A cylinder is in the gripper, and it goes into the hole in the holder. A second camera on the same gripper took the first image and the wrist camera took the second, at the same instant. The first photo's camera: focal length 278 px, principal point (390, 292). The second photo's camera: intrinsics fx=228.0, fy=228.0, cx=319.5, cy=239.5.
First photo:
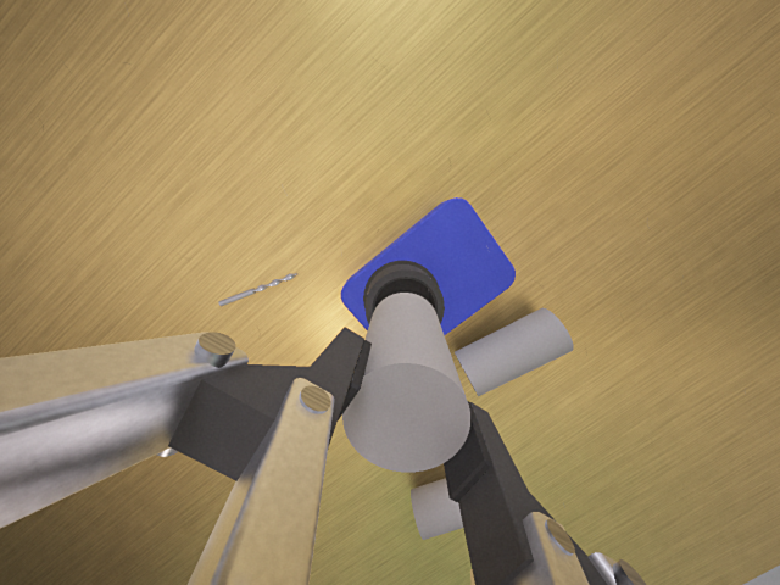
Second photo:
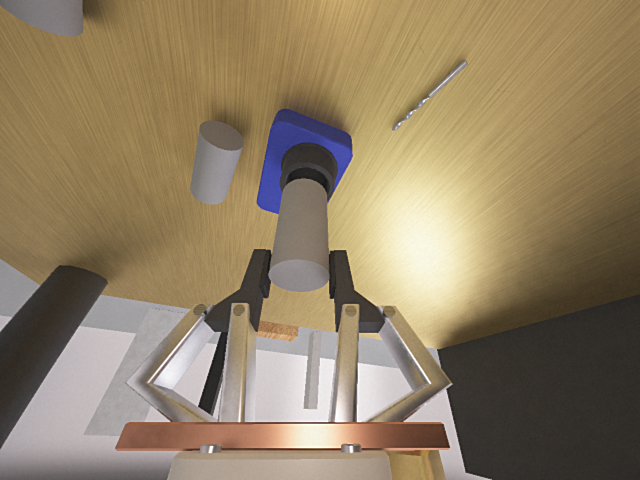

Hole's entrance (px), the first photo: (405, 309)
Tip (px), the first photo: (404, 324)
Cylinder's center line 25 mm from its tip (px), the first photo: (404, 351)
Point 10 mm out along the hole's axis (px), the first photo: (407, 315)
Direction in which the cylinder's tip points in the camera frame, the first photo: [0.05, -0.25, 0.97]
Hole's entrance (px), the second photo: (307, 186)
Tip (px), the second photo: (304, 197)
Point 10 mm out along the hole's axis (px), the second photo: (305, 196)
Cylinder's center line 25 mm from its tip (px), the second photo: (302, 225)
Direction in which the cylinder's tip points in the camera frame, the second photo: [0.00, -0.76, 0.65]
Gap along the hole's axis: 14.5 mm
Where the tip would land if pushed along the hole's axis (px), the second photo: (306, 183)
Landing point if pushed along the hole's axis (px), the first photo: (402, 314)
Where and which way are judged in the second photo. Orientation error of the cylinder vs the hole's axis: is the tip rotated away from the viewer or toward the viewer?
Away
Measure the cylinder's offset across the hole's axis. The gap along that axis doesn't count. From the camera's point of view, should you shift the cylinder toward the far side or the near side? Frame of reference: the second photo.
The far side
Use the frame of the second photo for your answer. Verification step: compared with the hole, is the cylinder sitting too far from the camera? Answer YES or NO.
NO
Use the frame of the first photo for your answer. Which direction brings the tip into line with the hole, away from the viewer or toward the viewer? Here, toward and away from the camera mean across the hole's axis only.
Toward
